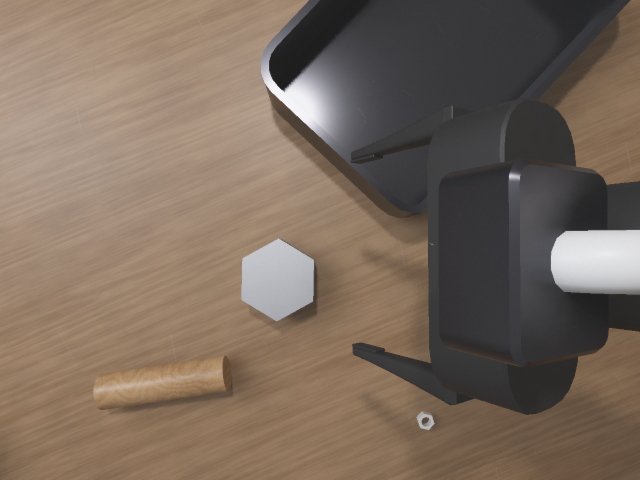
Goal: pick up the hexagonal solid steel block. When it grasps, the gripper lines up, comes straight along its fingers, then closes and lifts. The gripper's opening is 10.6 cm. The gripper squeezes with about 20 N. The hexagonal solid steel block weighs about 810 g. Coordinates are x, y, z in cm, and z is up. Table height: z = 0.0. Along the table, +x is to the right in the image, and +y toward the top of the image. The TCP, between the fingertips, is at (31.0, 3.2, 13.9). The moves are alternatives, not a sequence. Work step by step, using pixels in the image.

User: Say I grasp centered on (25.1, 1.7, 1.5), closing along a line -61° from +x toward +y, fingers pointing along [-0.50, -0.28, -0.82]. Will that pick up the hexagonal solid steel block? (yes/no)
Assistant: Open fingertips: (246, 215) and (304, 322)
Their height above the table: 1.5 cm
Way in: clear.
The fingers overlap it by 2.6 cm from their tips.
Width at the pads: 5.8 cm
Once gripped, the pads press on it head-on.
Weight: about 810 g
Center of mass: (279, 278)
The pads can hold that.
Answer: yes

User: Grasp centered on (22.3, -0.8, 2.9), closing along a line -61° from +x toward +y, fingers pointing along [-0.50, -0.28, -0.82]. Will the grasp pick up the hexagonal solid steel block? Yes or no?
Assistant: Open fingertips: (210, 244) and (271, 355)
Their height above the table: 2.9 cm
Way in: clear.
The fingers overlap it by 0.9 cm from their tips.
They meet a corner or a slope.
That's too steep for friction to hold.
Answer: No

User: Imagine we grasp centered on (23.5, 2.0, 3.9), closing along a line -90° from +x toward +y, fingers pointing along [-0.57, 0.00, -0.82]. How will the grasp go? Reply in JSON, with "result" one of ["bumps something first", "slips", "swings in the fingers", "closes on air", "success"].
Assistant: Open fingertips: (252, 200) and (253, 331)
Their height above the table: 3.9 cm
Way in: clear.
Between the pads: nothing. They close 0.3 cm short of it.
Answer: {"result": "closes on air"}

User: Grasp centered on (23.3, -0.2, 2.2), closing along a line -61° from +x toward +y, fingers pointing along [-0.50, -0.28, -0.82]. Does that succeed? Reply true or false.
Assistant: Open fingertips: (224, 236) and (284, 346)
Their height above the table: 2.2 cm
Way in: clear.
The fingers overlap it by 1.9 cm from their tips.
Width at the pads: 5.8 cm
Once gripped, the pads press on it head-on.
Weight: about 810 g
Center of mass: (279, 278)
The pads can hold that.
Answer: true

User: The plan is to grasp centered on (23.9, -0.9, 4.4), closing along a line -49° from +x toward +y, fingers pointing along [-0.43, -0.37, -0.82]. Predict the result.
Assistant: Open fingertips: (213, 253) and (299, 353)
Their height above the table: 4.4 cm
Way in: clear.
Between the pads: nothing. They close 0.9 cm short of it.
Answer: The fingers miss it, and close on air.
